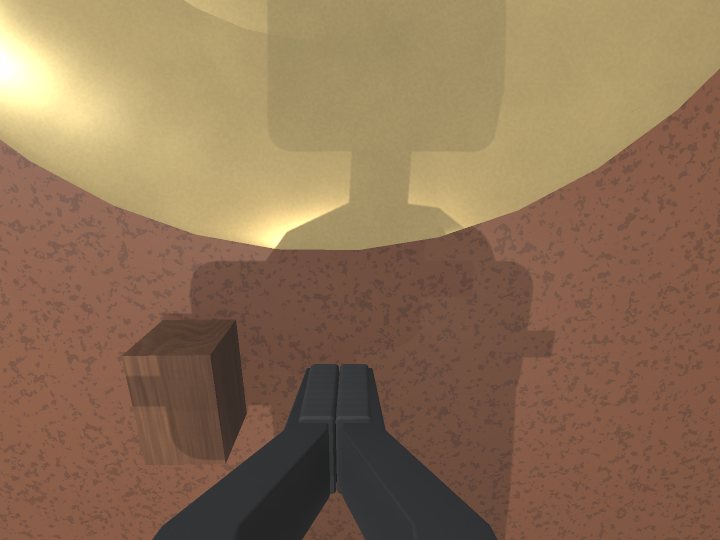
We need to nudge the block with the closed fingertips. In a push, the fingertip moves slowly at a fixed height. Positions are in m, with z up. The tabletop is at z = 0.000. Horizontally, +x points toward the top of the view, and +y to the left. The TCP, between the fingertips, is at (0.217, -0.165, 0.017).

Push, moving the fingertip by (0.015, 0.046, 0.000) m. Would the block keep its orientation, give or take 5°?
No.

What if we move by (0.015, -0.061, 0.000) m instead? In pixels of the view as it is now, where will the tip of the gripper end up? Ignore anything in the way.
(552, 352)

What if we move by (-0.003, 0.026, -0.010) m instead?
(260, 388)
